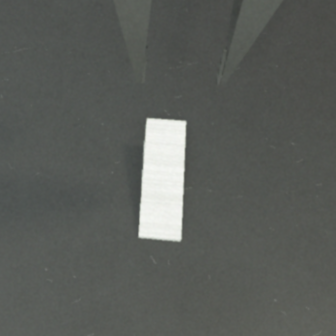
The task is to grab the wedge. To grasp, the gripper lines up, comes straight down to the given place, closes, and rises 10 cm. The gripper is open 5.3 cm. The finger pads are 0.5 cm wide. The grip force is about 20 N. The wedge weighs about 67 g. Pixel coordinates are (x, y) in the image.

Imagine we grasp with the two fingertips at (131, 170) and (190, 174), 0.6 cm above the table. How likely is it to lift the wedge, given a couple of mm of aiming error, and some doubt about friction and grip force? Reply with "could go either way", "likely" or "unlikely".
likely
